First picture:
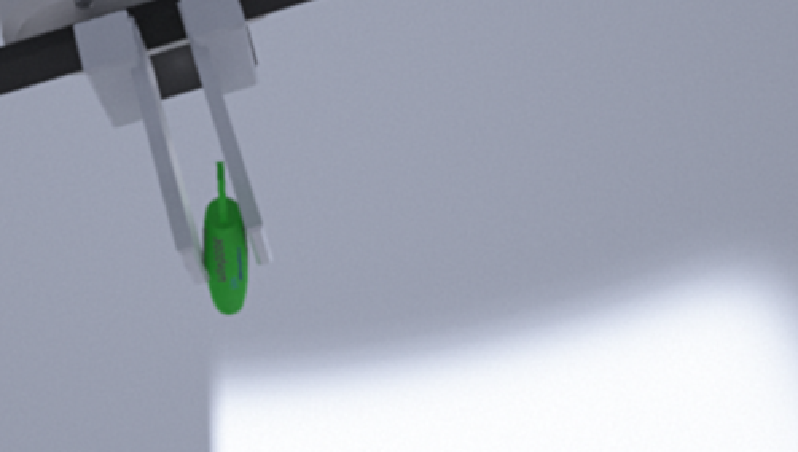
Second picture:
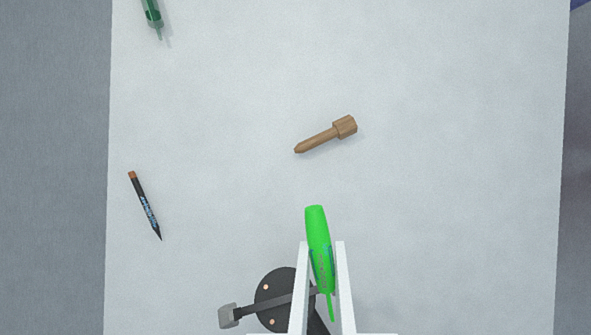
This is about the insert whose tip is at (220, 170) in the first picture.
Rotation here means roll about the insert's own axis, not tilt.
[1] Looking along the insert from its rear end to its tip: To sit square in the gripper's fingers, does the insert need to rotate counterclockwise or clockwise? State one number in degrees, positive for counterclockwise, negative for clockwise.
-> -11
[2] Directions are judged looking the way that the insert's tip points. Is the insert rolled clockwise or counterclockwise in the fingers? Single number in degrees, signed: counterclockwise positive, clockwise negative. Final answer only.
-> +11
